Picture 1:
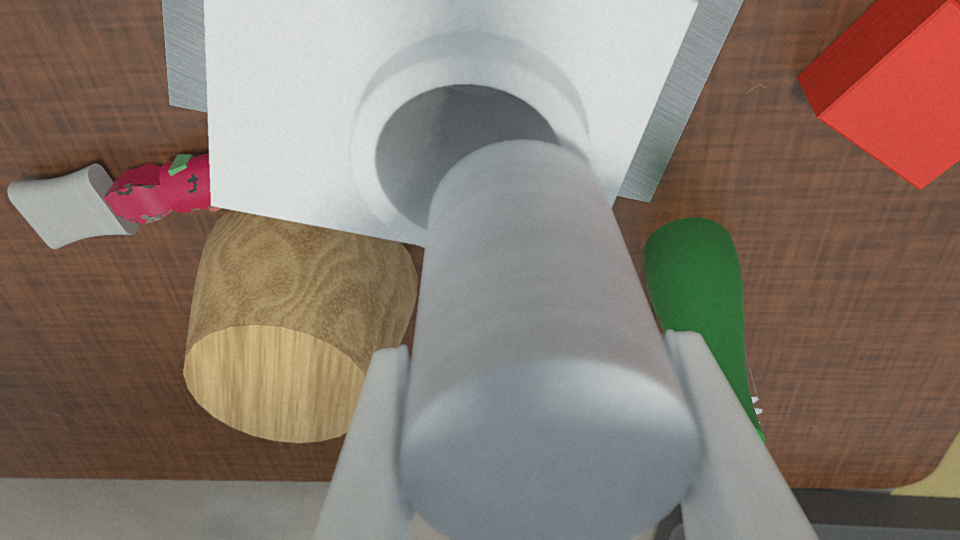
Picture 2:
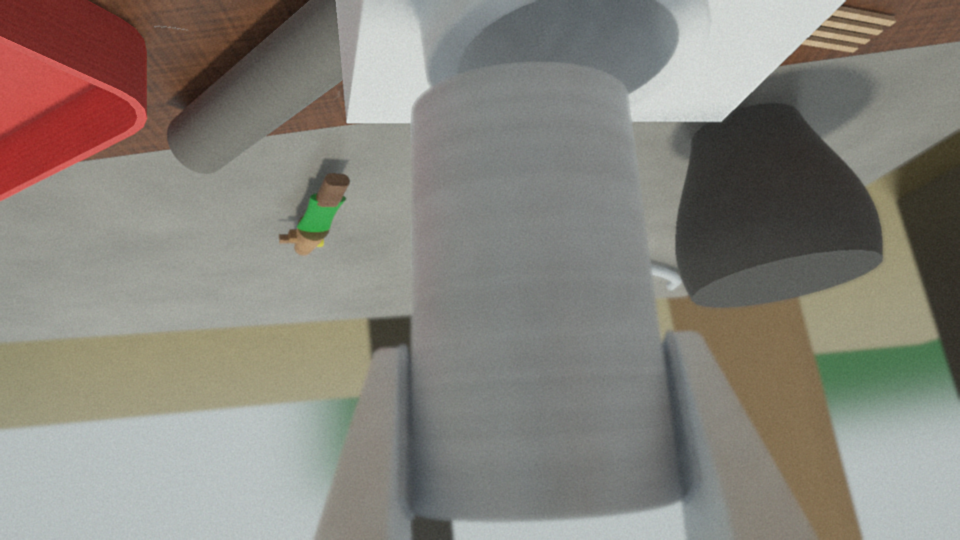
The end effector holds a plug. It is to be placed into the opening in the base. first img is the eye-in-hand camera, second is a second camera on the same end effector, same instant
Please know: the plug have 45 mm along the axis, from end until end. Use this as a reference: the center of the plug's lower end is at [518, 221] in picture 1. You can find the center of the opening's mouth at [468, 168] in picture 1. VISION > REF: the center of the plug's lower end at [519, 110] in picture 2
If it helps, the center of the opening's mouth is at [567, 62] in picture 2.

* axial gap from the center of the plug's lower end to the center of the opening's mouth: 8 mm
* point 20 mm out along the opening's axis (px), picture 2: [595, 205]
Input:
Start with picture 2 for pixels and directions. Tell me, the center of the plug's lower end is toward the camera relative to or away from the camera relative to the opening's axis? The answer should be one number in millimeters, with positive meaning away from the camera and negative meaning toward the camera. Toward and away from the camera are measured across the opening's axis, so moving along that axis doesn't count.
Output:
-5
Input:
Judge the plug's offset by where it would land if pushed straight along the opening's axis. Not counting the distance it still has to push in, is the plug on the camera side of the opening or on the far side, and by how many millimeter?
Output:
On the camera side, 5 mm.
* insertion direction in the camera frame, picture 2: [-0.13, -0.94, 0.30]
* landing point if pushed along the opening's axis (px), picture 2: [509, 53]
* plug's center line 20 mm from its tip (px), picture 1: [529, 307]
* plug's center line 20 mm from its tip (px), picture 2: [530, 274]
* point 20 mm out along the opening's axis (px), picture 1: [459, 257]
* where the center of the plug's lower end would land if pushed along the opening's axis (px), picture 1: [519, 187]
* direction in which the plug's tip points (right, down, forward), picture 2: [-0.06, -0.98, 0.18]
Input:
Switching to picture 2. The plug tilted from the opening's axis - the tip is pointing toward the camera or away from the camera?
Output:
toward
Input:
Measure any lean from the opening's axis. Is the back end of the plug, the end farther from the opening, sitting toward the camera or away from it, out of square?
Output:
Away from it
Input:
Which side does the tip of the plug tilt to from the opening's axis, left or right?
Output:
right
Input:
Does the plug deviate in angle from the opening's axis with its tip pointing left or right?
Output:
right
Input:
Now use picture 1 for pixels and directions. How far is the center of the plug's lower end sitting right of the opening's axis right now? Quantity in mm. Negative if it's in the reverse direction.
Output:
8
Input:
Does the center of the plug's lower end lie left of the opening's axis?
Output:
no
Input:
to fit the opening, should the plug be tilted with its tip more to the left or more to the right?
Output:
right
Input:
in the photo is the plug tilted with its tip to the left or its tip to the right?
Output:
left
